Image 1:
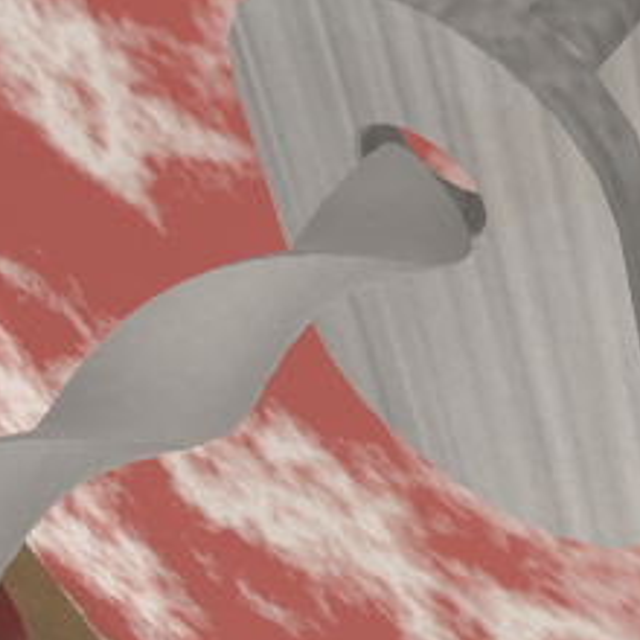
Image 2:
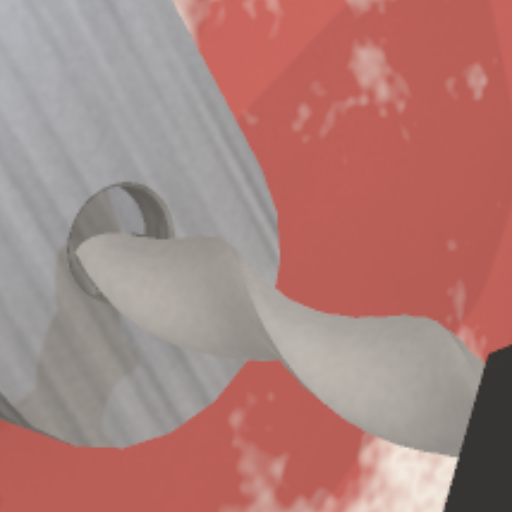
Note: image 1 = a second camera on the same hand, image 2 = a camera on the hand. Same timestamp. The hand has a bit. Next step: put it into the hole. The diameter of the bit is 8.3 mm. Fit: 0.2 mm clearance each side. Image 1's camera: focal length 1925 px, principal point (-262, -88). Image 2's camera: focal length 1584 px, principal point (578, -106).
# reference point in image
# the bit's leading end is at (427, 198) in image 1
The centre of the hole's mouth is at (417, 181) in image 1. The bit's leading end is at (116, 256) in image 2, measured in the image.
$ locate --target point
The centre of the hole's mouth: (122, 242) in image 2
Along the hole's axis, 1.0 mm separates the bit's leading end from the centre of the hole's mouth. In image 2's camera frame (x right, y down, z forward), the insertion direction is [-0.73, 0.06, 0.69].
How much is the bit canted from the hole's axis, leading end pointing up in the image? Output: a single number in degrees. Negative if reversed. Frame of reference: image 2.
9
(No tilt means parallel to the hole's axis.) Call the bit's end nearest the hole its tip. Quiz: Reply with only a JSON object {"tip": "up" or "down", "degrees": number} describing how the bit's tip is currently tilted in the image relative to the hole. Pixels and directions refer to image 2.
{"tip": "up", "degrees": 9}
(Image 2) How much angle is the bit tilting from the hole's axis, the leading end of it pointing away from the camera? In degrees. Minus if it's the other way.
-12
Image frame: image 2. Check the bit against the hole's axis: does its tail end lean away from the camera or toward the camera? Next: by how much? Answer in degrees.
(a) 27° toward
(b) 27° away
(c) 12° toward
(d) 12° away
d
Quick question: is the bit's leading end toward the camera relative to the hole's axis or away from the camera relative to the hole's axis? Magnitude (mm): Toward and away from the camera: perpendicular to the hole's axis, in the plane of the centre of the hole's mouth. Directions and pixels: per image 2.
1 mm toward
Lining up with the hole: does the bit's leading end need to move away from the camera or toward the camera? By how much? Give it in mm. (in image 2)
1 mm away
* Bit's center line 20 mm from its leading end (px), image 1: (201, 356)
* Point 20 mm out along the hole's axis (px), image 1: (217, 404)
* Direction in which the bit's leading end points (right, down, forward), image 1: [0.80, -0.38, 0.46]
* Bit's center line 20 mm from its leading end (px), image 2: (301, 334)
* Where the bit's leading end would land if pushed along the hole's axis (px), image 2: (109, 255)
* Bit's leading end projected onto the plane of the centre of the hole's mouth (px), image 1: (436, 187)
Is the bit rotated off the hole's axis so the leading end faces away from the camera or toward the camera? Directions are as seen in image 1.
Away
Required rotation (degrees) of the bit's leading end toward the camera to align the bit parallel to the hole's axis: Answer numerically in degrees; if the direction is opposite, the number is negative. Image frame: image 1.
11
